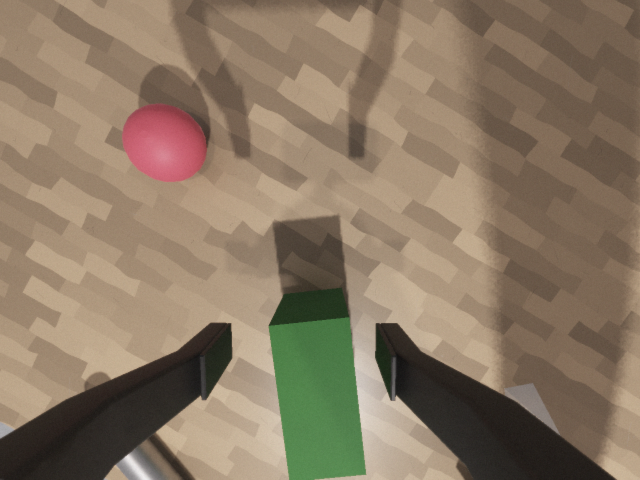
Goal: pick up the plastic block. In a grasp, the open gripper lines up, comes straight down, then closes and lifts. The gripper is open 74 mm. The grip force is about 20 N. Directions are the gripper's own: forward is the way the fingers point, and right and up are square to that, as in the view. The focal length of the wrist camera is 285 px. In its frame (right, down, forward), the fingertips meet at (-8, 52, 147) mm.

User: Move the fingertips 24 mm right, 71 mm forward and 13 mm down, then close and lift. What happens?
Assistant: A finger hits the plastic block on the way in.

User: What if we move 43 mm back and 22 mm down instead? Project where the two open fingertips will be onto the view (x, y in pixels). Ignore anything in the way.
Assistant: (198, 447) and (395, 448)

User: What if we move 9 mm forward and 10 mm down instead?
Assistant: (238, 350) and (371, 350)
